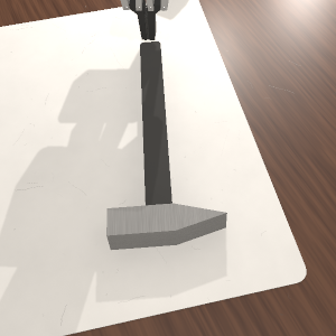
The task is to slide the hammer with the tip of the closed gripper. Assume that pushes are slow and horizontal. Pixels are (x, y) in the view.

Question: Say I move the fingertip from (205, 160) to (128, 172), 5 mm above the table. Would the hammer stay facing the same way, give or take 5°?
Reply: No.
